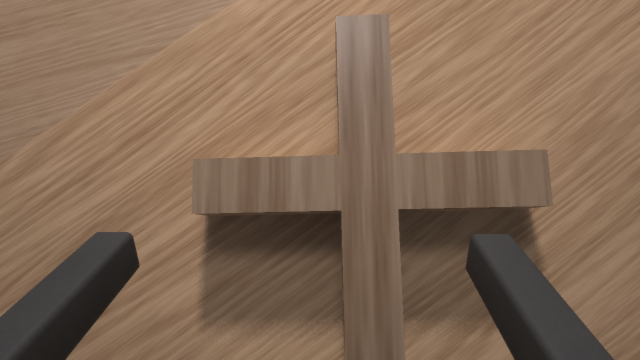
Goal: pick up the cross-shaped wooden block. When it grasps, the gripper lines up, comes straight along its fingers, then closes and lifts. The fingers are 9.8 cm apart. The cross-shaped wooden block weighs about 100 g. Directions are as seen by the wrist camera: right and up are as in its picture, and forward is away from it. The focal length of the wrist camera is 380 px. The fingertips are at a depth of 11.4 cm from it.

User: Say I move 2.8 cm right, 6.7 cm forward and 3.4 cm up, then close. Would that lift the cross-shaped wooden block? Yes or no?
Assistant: No
